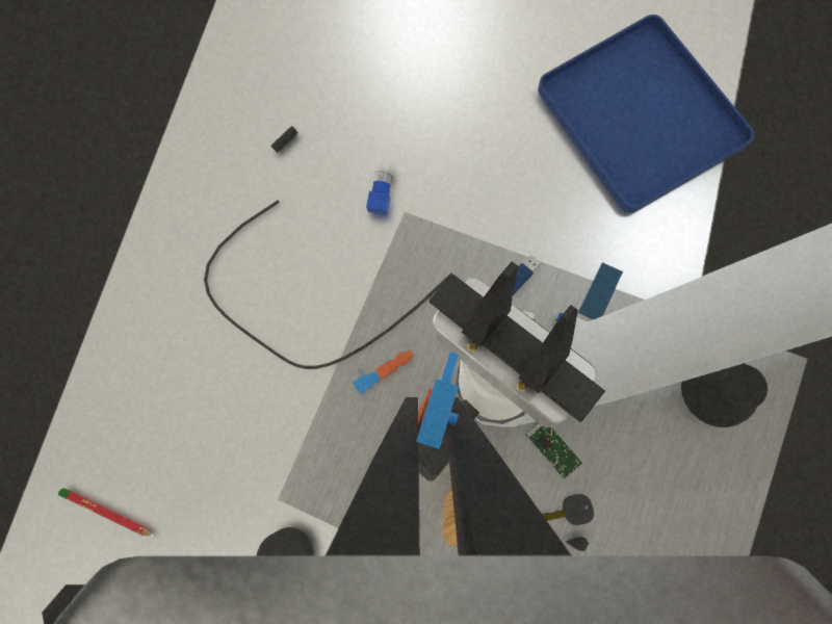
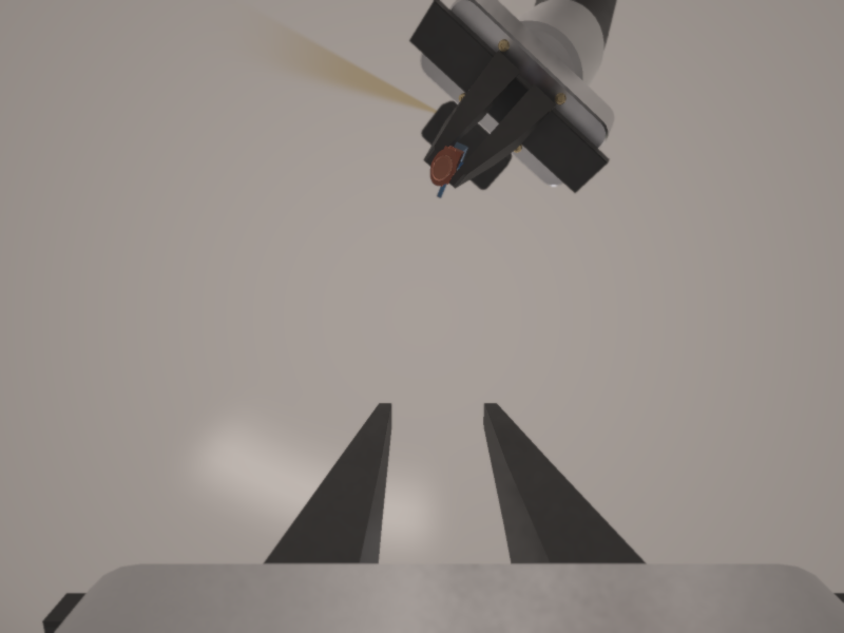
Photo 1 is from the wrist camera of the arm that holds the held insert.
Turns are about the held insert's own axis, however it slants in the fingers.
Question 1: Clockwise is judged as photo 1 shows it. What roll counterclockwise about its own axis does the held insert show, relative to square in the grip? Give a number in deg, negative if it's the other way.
-18
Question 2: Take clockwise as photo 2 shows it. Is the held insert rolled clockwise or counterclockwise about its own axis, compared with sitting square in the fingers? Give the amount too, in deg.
counterclockwise, 18°
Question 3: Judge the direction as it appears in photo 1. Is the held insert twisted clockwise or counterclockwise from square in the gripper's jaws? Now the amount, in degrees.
clockwise, 18°
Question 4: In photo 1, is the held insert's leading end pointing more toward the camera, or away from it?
away
